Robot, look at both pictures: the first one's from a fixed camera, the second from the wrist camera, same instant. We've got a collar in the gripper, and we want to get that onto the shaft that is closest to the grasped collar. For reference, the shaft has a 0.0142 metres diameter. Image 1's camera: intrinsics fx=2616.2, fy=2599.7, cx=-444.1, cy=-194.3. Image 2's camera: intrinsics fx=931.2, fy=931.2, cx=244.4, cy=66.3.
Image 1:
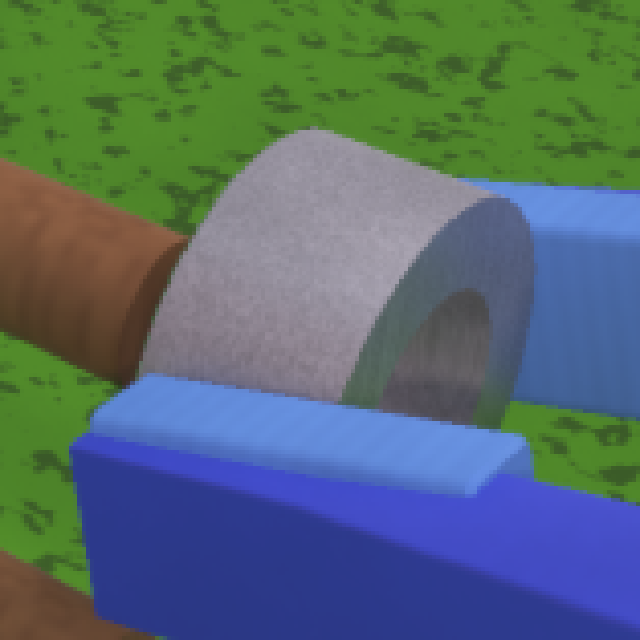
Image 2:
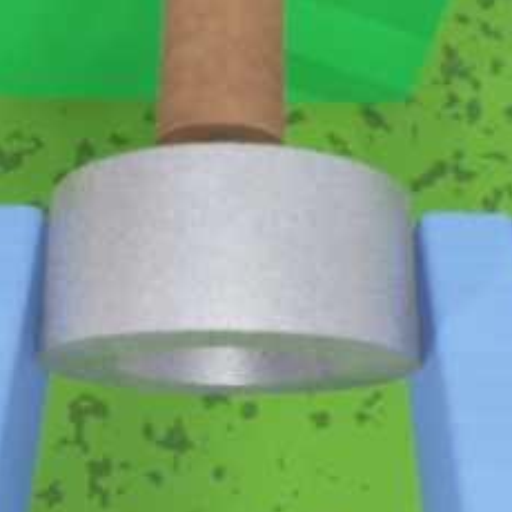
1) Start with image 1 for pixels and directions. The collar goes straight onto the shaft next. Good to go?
Yes. It's lined up and straight, so push it straight on.
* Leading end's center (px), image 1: x=246, y=334
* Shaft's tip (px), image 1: x=164, y=317
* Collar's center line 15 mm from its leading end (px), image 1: x=412, y=408
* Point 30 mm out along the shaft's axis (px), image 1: x=498, y=467
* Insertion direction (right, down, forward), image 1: [-0.72, -0.27, 0.65]
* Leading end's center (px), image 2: x=231, y=208
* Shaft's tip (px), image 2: x=220, y=149
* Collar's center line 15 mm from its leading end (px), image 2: x=228, y=355
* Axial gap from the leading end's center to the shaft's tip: 7 mm
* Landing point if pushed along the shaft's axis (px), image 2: x=232, y=146
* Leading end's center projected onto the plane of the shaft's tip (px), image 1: x=174, y=302
